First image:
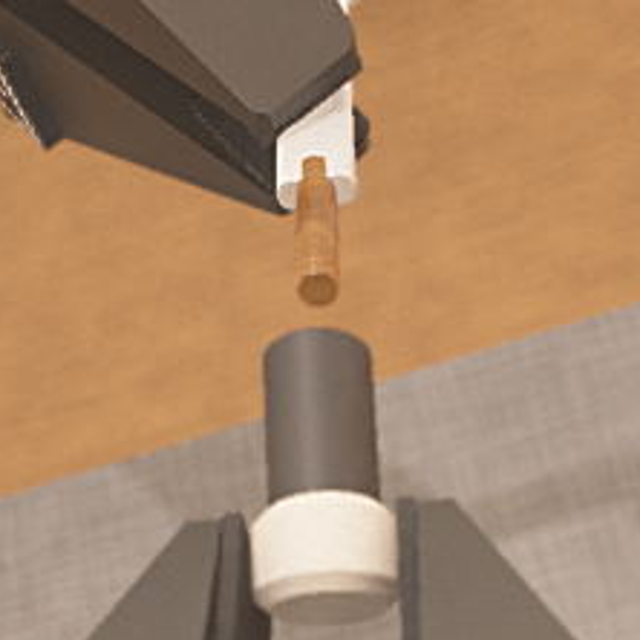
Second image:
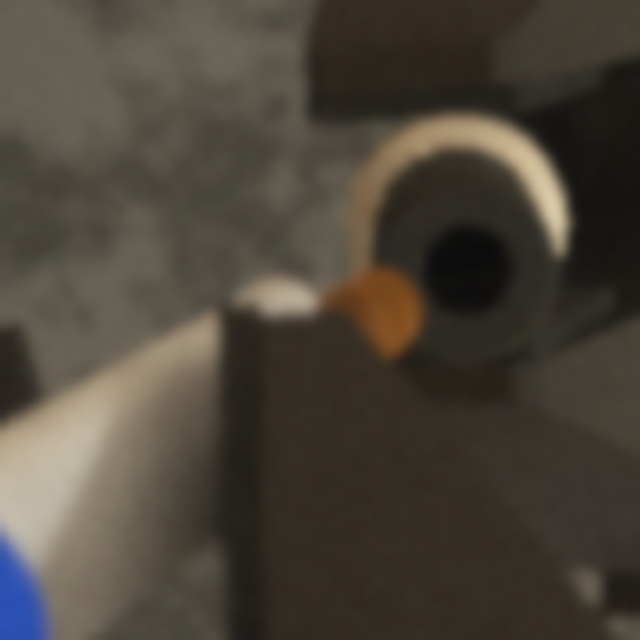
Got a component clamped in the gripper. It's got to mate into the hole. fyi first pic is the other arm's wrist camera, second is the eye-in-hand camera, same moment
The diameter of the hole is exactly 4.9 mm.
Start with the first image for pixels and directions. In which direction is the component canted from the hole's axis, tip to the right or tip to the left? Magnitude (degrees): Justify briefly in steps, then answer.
Tip at x=318, y=290
20 mm back along its center line: x=315, y=159
If it were straight, that would be at x=309, y=112
The difference has a component of 4.3 px to the right
At about 9.67 px/mm, that's 4.3 / 9.67 = 0.4 mm
Its rear end leans asin(0.4 / 20) = 1° that way, so its tip points to the left
=> left, 1 degree
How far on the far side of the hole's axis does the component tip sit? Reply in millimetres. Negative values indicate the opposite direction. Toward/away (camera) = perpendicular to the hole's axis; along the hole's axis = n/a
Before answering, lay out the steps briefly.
Tip at x=318, y=290, hole at x=317, y=355
Gap along the axis ≈ 9.6 mm
Pushed straight in, it lands at x=322, y=380
Its miss has a component of 25.7 px further from the camera
Scale that way ≈ 5.58 px/mm
Offset = 25.7 / 5.58 = 4.6 mm
=> 4.6
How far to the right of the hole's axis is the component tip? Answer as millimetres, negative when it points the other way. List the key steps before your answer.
Tip at x=318, y=290, hole at x=317, y=355
Gap along the axis ≈ 9.6 mm
Pushed straight in, it lands at x=322, y=380
Its miss has a component of 4.2 px to the right
Scale that way ≈ 10.78 px/mm
Offset = 4.2 / 10.78 = 0.4 mm
=> 0.4
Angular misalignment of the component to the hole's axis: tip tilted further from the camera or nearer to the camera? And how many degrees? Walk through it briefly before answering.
Tip at x=318, y=290
20 mm back along its center line: x=315, y=159
If it were straight, that would be at x=309, y=112
The difference has a component of 39.9 px further from the camera
At about 7.06 px/mm, that's 39.9 / 7.06 = 5.7 mm
Its rear end leans asin(5.7 / 20) = 17° that way, so its tip points nearer to the camera
=> nearer, 17 degrees
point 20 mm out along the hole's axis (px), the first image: x=307, y=163
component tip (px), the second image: x=379, y=310
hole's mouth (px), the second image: x=465, y=271
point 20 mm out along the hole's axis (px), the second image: x=481, y=334
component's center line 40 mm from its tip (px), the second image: x=57, y=529
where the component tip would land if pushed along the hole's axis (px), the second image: x=379, y=282
